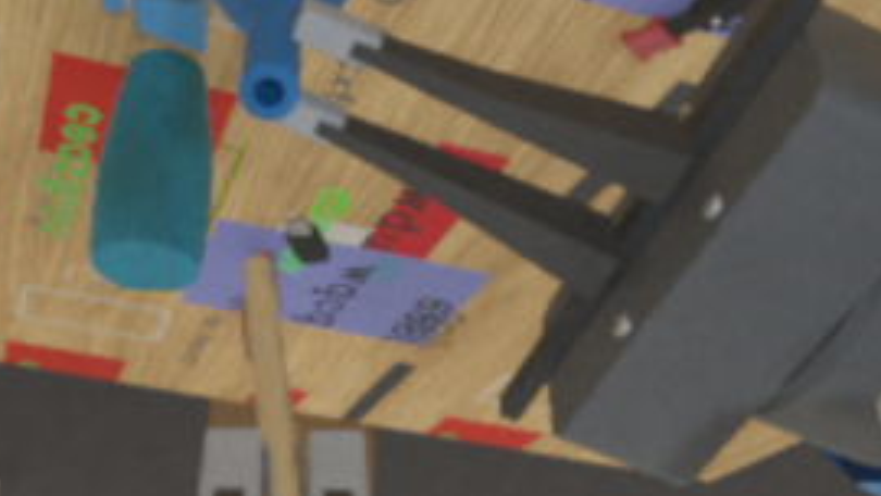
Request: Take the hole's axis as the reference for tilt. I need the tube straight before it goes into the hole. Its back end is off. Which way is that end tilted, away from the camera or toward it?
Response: Toward the camera.

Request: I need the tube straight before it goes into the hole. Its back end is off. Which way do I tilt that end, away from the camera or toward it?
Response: Away from the camera.

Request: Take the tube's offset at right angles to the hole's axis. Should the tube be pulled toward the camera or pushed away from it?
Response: pushed

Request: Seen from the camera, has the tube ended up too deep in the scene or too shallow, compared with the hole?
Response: Too shallow

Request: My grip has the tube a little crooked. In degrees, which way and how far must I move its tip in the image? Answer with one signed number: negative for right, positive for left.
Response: -5.5°

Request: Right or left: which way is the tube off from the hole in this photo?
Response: It's off to the right.
